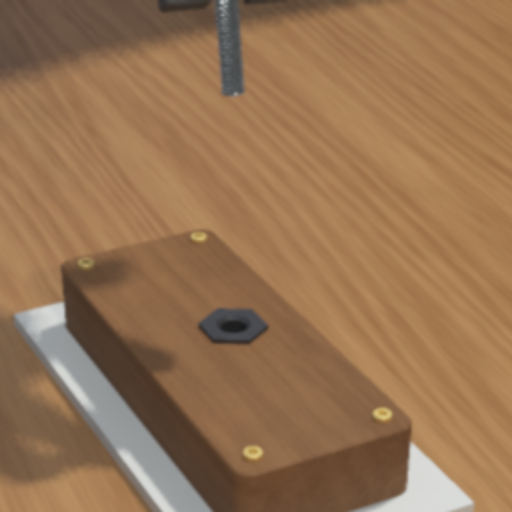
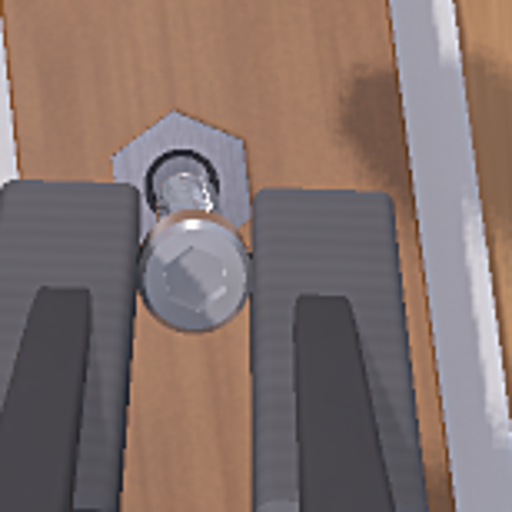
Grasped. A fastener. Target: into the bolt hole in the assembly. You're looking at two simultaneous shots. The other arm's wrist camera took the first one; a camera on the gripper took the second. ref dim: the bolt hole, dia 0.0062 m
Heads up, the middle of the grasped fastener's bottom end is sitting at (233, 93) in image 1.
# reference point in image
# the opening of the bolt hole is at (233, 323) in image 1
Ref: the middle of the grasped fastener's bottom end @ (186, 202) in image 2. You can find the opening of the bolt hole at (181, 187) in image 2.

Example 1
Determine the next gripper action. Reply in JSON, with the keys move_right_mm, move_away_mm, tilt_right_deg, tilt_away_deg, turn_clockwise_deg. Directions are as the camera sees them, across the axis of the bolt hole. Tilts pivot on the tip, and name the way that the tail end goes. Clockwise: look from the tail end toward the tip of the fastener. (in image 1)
{"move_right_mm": -0.2, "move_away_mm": 0.6, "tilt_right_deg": 4, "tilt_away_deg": -9, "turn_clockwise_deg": 0}
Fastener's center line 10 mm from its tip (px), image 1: (229, 44)
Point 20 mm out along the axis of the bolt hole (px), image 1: (232, 244)
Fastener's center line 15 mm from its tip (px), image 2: (191, 246)
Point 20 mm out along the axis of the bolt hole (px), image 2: (183, 194)
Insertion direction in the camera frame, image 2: [-0.05, 0.13, 0.99]
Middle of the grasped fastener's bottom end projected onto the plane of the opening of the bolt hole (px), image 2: (181, 180)
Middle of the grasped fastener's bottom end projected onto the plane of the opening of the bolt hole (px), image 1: (234, 325)
